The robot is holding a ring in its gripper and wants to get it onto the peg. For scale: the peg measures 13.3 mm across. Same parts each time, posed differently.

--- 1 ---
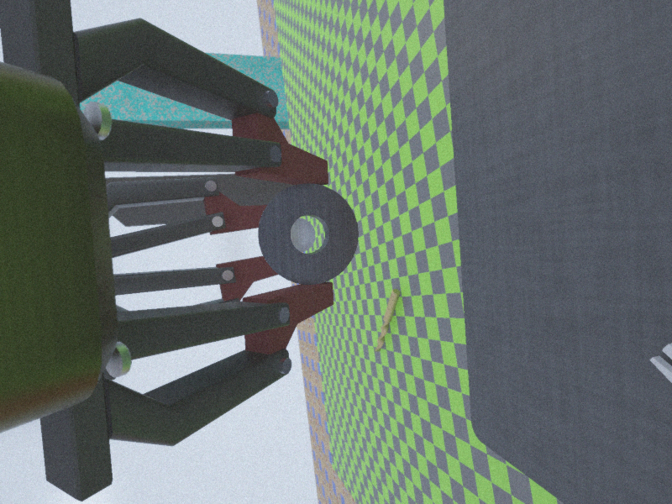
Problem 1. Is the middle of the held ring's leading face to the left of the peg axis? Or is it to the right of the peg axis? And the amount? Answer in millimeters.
2 mm right
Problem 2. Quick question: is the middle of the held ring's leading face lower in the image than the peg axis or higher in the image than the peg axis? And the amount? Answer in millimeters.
0 mm
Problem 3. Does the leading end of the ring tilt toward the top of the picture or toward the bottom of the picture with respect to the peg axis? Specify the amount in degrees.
1.3° up
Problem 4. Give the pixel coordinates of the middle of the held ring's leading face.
[306, 234]

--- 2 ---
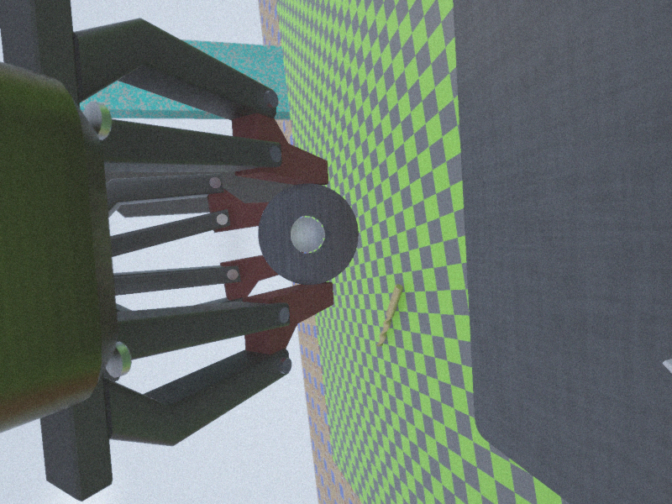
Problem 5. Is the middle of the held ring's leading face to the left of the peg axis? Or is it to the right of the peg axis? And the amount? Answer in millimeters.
0 mm
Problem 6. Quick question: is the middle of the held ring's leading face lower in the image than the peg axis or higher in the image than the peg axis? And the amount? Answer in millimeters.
0 mm
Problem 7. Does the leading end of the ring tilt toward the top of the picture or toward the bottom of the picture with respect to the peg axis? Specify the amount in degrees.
0.0°
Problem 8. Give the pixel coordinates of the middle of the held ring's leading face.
[306, 234]

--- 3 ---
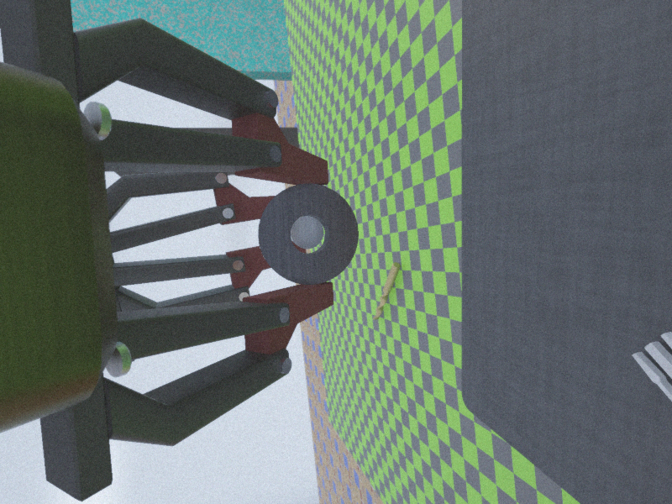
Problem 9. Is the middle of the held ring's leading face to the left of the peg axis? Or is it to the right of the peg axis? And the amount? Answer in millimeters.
2 mm left
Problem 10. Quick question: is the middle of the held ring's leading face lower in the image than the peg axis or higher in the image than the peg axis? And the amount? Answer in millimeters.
0 mm
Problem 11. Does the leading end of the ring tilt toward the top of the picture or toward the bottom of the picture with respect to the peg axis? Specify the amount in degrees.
5.5° down
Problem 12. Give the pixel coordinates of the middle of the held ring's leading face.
[306, 234]

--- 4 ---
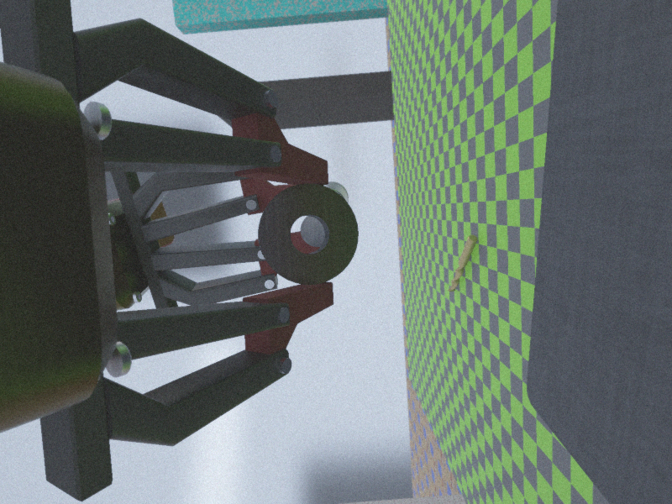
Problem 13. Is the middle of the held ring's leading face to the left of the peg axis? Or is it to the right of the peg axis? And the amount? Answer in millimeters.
3 mm left
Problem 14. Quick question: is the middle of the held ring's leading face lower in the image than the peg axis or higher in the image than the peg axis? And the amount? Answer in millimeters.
0 mm
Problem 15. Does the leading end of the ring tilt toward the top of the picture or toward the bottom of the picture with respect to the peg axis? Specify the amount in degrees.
13.0° down
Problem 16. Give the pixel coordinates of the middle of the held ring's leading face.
[306, 234]

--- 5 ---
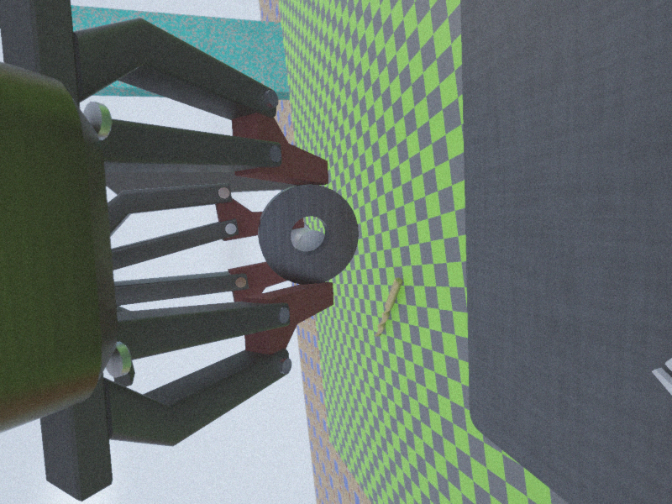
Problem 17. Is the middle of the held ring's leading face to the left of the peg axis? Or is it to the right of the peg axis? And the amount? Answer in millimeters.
3 mm left
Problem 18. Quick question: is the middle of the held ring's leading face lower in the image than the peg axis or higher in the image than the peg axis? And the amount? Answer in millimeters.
6 mm higher
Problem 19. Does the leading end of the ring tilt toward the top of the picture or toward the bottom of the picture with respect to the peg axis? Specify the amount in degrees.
5.2° up
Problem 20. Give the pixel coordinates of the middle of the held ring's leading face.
[306, 233]

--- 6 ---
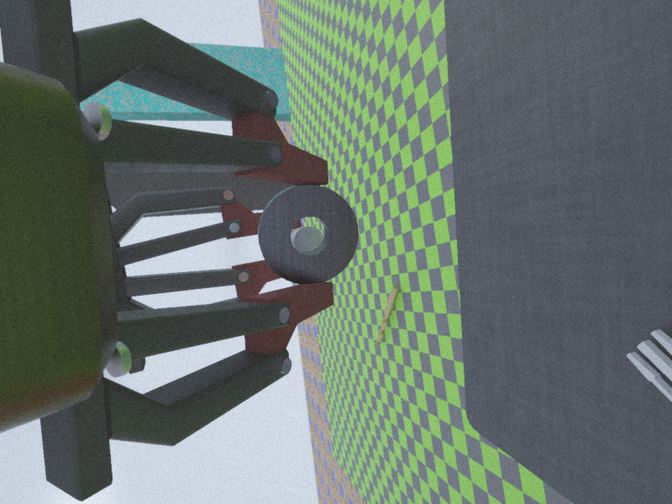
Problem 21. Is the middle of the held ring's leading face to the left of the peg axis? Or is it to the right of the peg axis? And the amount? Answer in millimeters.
4 mm left
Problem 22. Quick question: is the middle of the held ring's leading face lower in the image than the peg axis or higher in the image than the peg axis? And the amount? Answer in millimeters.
4 mm higher
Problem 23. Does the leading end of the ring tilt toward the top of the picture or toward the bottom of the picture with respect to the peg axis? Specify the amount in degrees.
9.1° up
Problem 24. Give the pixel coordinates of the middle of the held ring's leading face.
[306, 233]

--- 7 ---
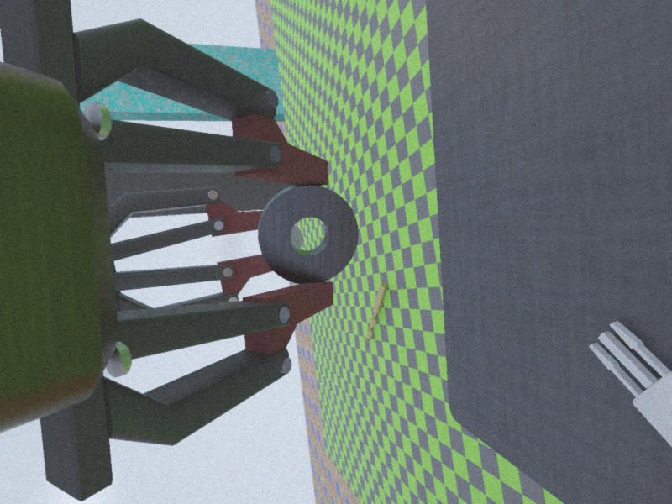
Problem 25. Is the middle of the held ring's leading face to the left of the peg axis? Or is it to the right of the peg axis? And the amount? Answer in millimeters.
3 mm right
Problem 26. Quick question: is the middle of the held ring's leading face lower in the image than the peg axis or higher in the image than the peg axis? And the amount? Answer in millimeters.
3 mm higher
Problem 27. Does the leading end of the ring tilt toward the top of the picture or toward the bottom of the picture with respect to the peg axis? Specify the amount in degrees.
12.0° up
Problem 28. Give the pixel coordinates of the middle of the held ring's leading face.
[306, 232]

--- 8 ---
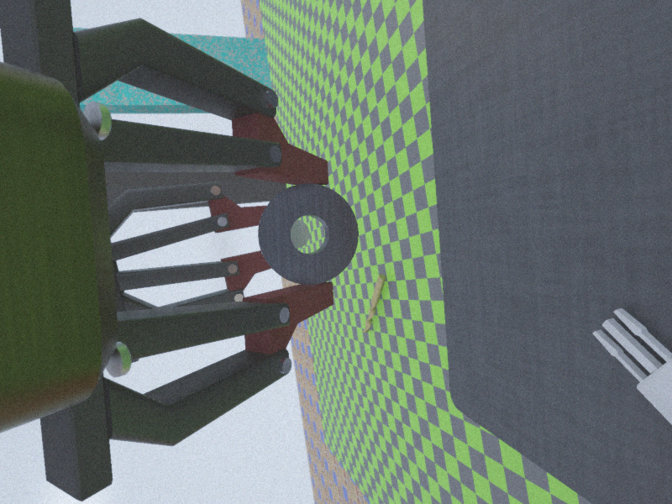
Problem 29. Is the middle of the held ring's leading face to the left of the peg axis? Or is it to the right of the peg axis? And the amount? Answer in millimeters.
0 mm
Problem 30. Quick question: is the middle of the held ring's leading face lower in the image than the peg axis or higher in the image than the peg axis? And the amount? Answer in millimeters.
0 mm
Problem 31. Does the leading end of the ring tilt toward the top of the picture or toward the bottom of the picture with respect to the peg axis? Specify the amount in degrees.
0.9° down
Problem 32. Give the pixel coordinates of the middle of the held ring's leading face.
[306, 234]
